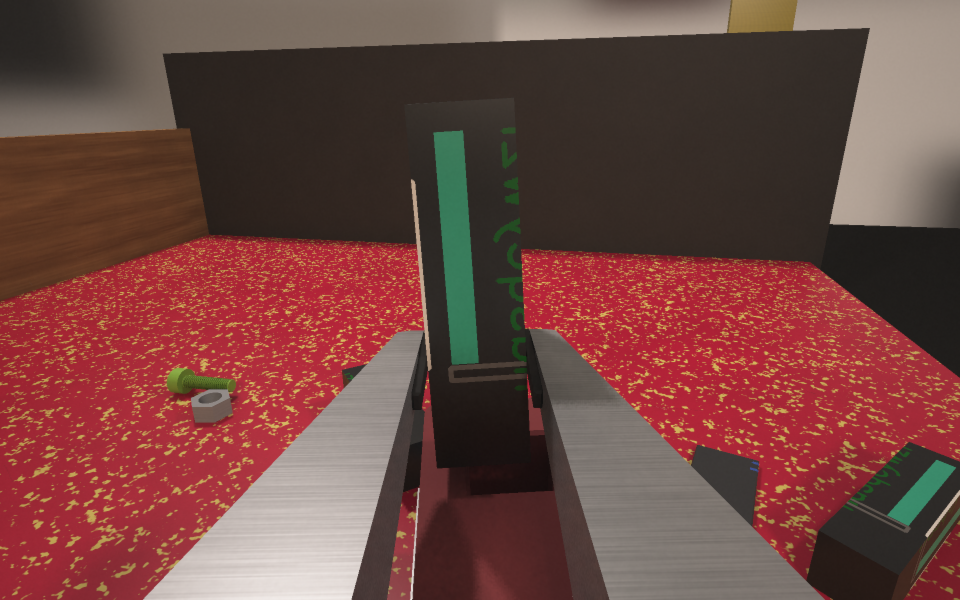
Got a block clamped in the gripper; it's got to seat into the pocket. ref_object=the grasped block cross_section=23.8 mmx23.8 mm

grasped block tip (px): (483, 442)
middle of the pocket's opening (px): (513, 459)
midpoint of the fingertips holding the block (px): (476, 335)
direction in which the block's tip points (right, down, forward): [0.06, 0.97, 0.22]
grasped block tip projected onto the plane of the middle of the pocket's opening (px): (483, 466)
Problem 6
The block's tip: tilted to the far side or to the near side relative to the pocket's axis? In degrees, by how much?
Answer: 7 deg to the near side
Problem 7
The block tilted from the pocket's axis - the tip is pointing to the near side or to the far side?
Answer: near side
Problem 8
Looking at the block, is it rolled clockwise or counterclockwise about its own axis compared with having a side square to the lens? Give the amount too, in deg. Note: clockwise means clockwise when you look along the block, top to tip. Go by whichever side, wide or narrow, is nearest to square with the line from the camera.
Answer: 1 deg clockwise
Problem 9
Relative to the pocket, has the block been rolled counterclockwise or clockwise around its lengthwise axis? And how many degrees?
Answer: 3 deg clockwise
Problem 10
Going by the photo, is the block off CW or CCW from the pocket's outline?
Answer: It's off 3° CW.
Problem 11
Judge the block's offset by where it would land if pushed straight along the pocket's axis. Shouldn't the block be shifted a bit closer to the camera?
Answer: No
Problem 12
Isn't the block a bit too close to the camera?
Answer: Yes
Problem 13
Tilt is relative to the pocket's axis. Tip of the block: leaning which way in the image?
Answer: Right
